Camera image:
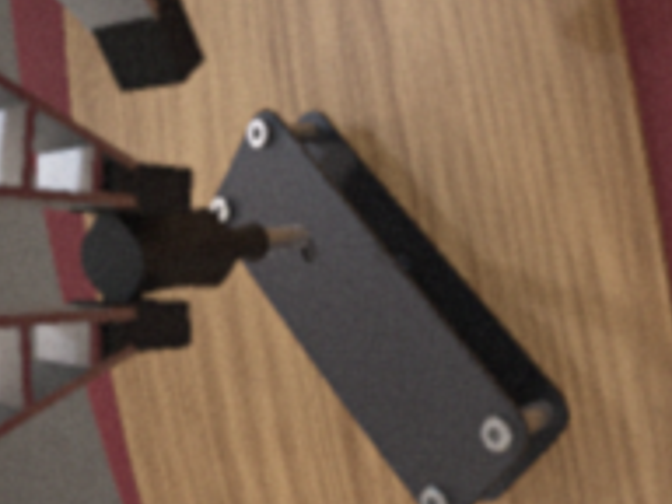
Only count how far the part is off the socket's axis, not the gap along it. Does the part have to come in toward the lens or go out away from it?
out
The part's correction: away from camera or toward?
Away from the camera.
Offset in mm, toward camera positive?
10.3 mm
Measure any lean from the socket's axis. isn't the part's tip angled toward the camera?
no
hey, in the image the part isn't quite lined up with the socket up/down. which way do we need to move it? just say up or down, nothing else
down
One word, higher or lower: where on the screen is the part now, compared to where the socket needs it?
higher
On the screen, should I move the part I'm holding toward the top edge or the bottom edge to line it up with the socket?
bottom
